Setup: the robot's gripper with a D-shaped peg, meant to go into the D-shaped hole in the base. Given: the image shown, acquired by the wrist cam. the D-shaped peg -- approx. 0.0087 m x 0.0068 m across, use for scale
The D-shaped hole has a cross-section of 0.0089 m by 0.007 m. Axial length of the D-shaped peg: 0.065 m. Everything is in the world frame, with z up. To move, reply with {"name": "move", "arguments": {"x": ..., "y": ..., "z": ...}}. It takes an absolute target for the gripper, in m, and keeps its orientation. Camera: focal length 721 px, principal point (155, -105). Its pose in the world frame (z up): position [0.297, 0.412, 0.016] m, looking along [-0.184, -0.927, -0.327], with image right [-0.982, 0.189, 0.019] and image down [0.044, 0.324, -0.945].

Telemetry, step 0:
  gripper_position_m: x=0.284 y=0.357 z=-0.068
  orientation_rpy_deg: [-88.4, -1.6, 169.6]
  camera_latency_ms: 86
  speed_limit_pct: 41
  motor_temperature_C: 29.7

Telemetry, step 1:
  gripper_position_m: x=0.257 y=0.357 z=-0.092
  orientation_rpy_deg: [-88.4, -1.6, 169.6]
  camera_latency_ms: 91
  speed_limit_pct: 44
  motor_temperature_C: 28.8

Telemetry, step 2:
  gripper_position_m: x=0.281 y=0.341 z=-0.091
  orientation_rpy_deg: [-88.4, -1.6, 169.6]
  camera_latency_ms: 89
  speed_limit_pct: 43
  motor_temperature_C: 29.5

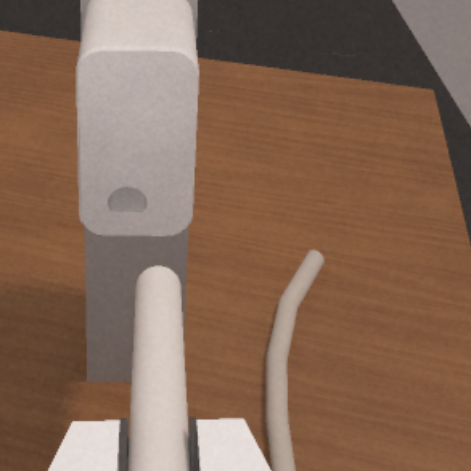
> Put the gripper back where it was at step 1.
{"name": "move", "arguments": {"x": 0.257, "y": 0.357, "z": -0.092}}

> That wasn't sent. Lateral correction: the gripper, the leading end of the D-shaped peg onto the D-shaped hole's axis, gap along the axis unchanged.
{"name": "move", "arguments": {"x": 0.288, "y": 0.340, "z": -0.092}}

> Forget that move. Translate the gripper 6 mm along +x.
{"name": "move", "arguments": {"x": 0.287, "y": 0.341, "z": -0.091}}

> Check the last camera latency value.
89 ms
